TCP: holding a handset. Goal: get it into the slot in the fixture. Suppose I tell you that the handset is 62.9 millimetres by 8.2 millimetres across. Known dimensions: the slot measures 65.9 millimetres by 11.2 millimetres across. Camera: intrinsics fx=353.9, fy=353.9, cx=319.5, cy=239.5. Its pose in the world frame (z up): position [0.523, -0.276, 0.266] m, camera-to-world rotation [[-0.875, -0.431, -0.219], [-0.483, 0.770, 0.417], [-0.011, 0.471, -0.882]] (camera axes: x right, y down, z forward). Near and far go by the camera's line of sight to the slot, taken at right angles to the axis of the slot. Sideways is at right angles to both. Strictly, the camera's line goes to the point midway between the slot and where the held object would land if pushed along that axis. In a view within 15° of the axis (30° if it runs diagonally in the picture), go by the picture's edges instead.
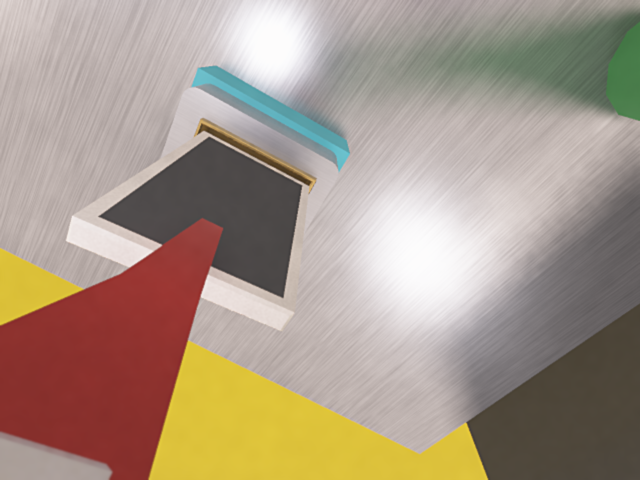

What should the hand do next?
It's lined up and straight, so guide it straight in.

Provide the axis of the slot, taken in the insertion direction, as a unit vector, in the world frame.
[0.00, 0.00, -1.00]

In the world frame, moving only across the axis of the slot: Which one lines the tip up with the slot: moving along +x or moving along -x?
+x

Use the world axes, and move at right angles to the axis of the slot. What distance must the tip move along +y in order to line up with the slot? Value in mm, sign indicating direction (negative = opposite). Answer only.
+0.3

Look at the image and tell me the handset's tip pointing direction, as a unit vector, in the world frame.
[0.00, 0.00, -1.00]
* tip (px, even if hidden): (255, 165)
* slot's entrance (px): (254, 163)
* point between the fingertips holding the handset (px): (201, 249)
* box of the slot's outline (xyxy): [195, 124, 311, 198]
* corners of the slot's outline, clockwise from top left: (202, 124), (311, 182), (302, 198), (195, 143)
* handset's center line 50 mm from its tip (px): (235, 198)
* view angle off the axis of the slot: 19 deg
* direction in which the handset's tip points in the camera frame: [0.01, -0.47, 0.88]
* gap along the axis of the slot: 3.2 mm
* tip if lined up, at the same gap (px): (253, 165)
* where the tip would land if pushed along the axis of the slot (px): (256, 163)
